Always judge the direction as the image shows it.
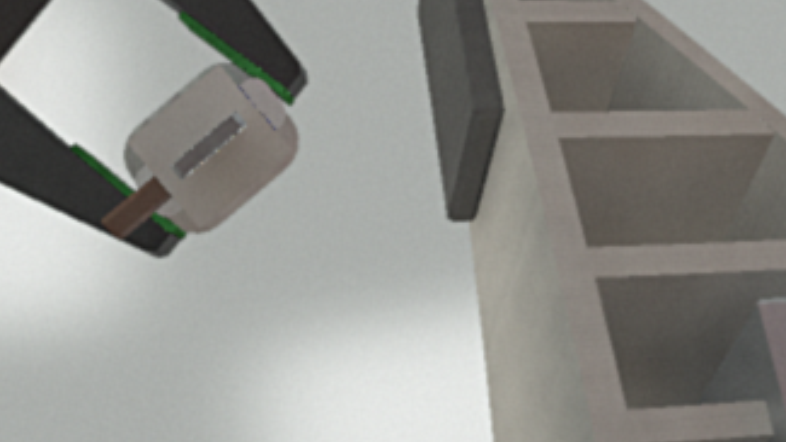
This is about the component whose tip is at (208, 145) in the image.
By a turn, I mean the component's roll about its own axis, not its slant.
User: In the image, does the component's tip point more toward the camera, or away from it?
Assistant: toward
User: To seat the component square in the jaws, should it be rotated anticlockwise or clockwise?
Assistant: anticlockwise
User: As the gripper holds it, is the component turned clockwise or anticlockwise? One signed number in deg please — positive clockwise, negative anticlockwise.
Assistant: +11
